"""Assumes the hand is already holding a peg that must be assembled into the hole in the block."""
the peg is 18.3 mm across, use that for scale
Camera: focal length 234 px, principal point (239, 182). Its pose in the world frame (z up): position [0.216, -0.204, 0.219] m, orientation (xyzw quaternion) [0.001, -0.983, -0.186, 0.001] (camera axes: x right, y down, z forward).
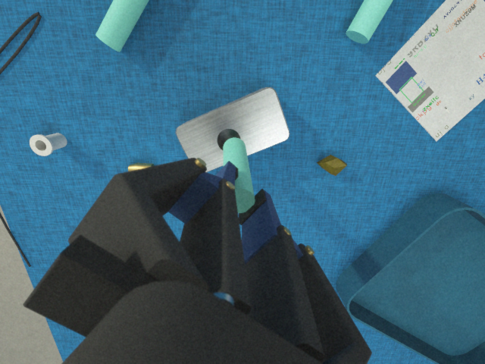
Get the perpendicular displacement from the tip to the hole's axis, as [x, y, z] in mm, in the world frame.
[4.5, -5.5, 0.0]

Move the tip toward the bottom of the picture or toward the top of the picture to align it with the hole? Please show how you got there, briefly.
Tip at (234, 148), hole at (229, 140)
Gap along the axis ≈ 2.3 mm
Pushed straight in, it lands at (234, 147)
Its miss has a component of 6.7 px toward the bottom of the picture
Scale that way ≈ 1.21 px/mm
Offset = 6.7 / 1.21 = 5.5 mm
Answer: up

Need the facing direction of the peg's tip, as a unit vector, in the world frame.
[0.06, -0.23, -0.97]

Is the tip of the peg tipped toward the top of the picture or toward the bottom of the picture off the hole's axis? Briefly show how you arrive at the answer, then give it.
Tip at (234, 148)
50 mm back along its center line: (237, 183)
If it were straight, that would be at (232, 166)
The difference has a component of 17.4 px toward the bottom of the picture
At about 1.51 px/mm, that's 17.4 / 1.51 = 11.5 mm
Its back end leans asin(11.5 / 50) = 13° that way, so its tip points toward the top of the picture
Answer: up

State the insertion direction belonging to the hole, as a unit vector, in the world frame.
[0.00, 0.00, -1.00]

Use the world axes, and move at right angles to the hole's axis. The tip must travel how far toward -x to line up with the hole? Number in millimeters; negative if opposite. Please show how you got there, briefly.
Move to the right ≈ -4.5 mm, along [-1.00, 0.00, 0.00]
Move toward the bottom of the picture ≈ -5.5 mm, along [0.00, 1.00, 0.00]
x: -4.5 × -1.0 + -5.5 × 0.0 = 4.5 mm
Answer: -4.5

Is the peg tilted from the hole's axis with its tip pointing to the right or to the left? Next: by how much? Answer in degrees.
3 degrees left

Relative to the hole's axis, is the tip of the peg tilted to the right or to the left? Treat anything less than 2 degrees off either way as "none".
left

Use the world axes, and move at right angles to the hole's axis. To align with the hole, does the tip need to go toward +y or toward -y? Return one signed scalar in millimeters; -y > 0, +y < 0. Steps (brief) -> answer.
Move to the right ≈ -4.5 mm, along [-1.00, 0.00, 0.00]
Move toward the bottom of the picture ≈ -5.5 mm, along [0.00, 1.00, 0.00]
y: -4.5 × 0.0 + -5.5 × 1.0 = -5.5 mm
Answer: +5.5

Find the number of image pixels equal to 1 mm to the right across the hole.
1.2

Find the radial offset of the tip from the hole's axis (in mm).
7.1
